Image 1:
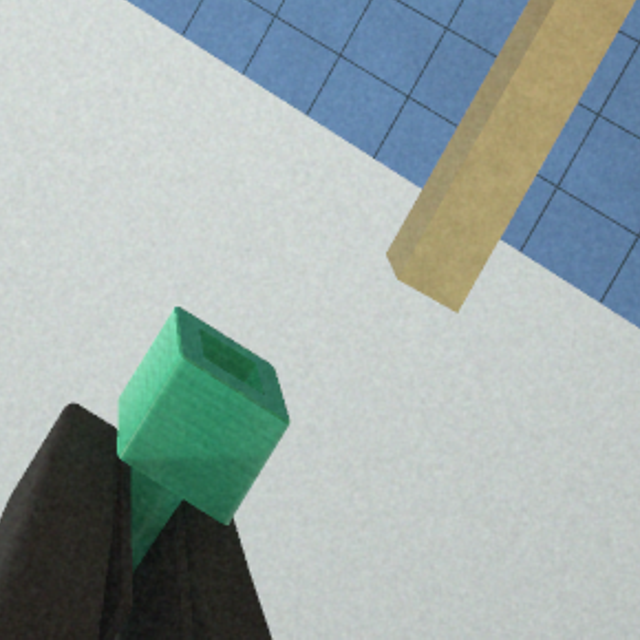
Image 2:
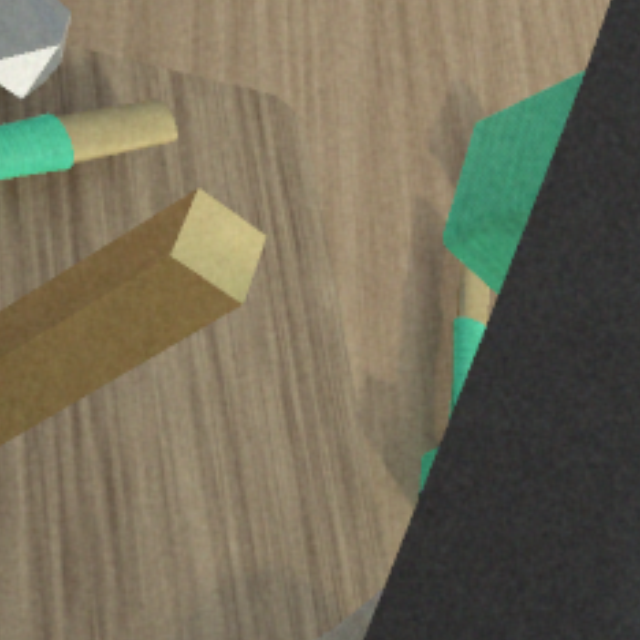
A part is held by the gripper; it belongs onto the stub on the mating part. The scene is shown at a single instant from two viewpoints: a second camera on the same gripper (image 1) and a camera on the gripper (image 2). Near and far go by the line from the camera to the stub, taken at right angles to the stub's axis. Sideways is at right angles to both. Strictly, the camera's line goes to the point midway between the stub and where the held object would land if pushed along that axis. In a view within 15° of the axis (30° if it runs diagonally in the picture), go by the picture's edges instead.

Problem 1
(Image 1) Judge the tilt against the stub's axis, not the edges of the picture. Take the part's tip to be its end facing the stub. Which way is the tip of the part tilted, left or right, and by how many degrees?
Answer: Right, 2 degrees
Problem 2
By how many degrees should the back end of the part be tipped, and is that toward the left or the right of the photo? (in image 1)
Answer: 2°, toward the right.
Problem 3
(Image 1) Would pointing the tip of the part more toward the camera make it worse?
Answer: No
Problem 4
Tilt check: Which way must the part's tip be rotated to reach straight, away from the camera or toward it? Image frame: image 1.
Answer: The tip must be rotated 4° toward the camera.
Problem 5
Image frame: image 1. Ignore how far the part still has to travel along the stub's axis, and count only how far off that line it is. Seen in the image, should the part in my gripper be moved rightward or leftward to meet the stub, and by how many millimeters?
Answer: Rightward, 16.0 mm
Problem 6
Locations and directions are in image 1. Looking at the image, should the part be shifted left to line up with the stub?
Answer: No
